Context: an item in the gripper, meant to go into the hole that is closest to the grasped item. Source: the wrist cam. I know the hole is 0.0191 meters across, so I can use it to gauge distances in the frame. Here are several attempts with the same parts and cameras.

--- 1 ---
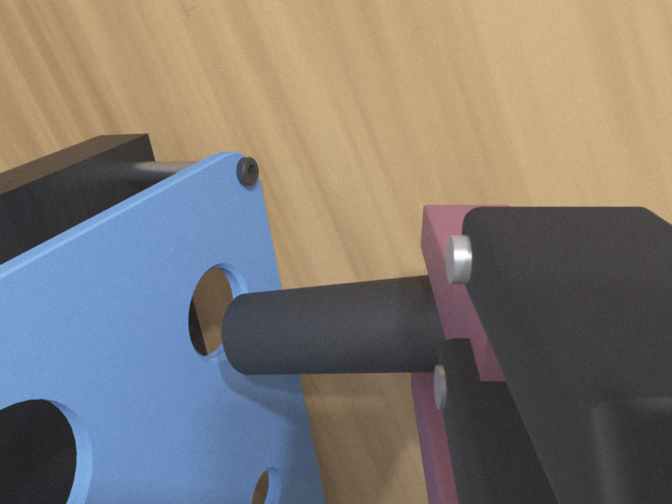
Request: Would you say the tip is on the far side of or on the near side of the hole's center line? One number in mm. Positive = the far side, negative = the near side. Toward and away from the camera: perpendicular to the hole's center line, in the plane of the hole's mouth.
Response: -2.2
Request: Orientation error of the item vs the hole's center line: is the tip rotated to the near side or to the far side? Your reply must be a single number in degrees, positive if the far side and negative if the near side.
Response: 6
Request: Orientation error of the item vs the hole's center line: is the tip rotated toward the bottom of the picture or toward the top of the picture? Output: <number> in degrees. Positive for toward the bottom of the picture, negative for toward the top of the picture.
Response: 9
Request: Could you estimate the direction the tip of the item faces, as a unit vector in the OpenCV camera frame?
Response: [-0.85, 0.12, 0.51]
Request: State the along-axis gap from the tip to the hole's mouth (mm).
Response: 9.1 mm

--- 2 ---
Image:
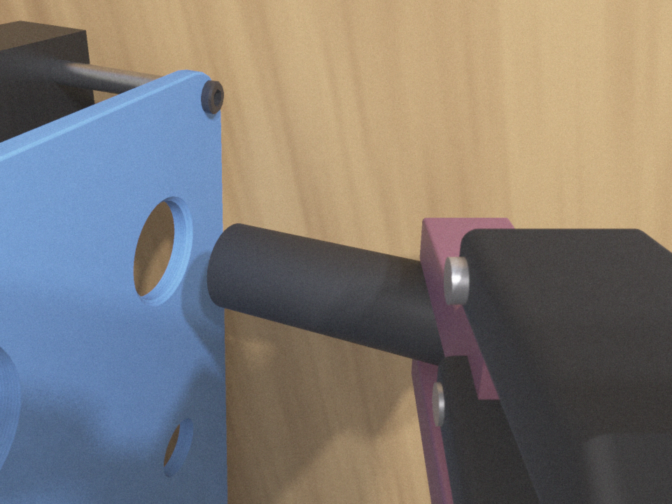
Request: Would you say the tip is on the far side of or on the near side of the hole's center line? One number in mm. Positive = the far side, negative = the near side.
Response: 4.1
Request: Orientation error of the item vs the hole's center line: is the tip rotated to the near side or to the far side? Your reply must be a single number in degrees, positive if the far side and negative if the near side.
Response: 9
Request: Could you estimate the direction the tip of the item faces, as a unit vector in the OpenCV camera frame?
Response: [-0.91, -0.19, 0.37]
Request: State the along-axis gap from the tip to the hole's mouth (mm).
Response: 11.9 mm

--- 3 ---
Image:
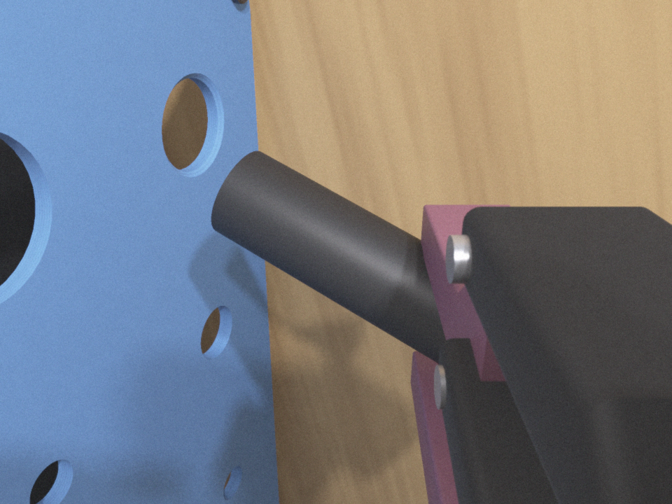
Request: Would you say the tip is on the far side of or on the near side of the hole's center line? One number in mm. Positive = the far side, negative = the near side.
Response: -11.6
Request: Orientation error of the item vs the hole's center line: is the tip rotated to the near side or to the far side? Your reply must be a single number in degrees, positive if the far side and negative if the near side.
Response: -7
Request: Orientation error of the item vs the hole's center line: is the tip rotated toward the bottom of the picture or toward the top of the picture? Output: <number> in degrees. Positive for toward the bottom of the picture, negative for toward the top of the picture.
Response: -18
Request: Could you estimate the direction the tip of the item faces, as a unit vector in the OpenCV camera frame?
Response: [-0.85, -0.49, 0.21]
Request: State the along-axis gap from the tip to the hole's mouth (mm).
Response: 19.6 mm

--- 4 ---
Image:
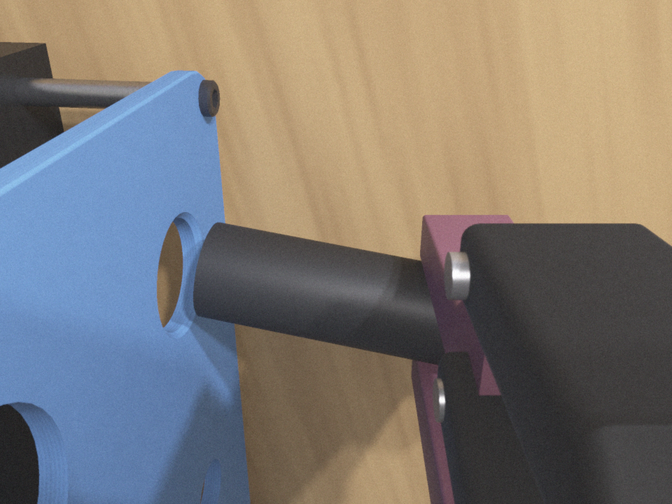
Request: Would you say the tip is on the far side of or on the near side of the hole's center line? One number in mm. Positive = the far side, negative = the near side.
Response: 2.3
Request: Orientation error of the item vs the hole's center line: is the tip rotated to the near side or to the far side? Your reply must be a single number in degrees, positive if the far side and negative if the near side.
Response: -3
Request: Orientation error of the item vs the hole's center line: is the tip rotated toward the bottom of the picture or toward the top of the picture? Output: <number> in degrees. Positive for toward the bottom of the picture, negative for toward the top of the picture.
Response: -7
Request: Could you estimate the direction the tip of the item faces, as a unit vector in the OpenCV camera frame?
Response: [-0.98, -0.19, 0.08]
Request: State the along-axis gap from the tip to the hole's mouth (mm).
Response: 3.9 mm

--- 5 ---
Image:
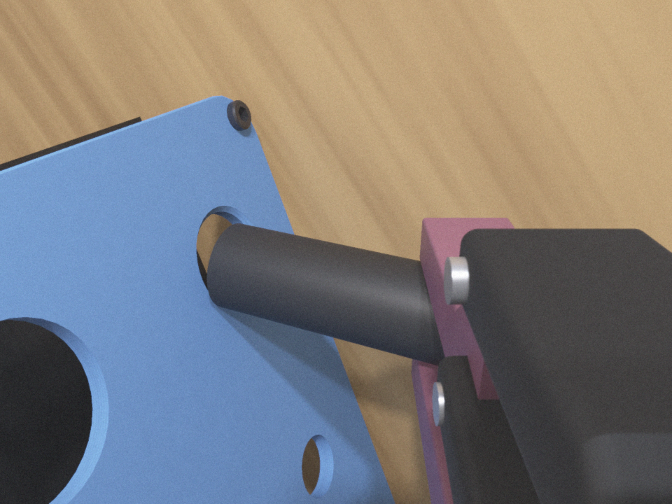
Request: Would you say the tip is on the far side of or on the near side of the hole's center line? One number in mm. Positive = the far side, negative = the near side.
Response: -4.7
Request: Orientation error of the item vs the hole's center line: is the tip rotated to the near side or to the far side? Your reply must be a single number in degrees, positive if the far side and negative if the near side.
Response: -5
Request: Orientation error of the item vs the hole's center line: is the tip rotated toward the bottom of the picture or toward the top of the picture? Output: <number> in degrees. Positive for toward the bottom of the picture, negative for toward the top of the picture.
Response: -21
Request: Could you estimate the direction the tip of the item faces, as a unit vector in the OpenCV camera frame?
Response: [-0.91, -0.19, 0.37]
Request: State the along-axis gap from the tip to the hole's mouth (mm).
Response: 3.1 mm
